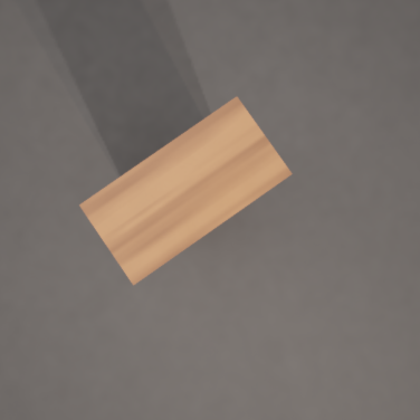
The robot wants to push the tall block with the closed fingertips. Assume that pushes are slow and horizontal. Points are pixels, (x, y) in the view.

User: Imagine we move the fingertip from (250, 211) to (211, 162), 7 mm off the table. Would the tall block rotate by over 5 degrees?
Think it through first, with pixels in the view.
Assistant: In the view, it goes mostly up.
The center of mass is at (184, 190).
The push's line passes right of the center of mass.
Pushing up, right of the center of mass, turns it counterclockwise.
Answer: Yes
